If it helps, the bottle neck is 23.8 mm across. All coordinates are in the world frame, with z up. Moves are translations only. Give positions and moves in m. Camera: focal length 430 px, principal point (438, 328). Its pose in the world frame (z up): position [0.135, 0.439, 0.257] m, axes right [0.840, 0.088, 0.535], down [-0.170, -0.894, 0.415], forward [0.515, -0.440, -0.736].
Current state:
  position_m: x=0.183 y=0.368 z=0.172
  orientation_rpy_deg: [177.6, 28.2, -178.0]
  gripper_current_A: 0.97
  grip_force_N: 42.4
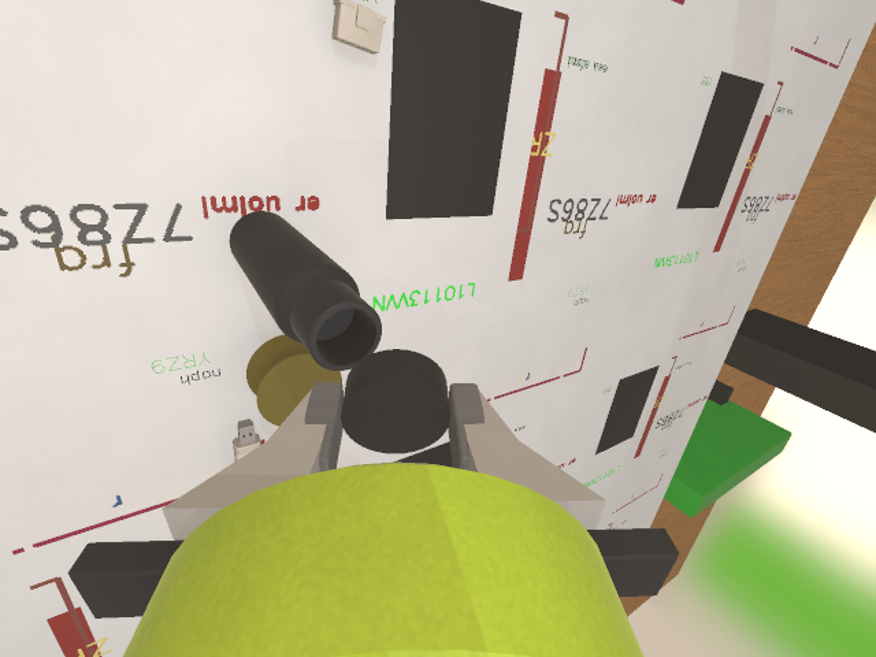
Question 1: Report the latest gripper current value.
0.97 A

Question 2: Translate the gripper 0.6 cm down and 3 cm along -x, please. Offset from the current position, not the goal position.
x=-0.030 y=0.000 z=-0.006

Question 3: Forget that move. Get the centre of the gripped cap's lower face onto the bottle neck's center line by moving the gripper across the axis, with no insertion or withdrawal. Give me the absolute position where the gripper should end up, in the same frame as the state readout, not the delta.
x=0.176 y=0.375 z=0.172
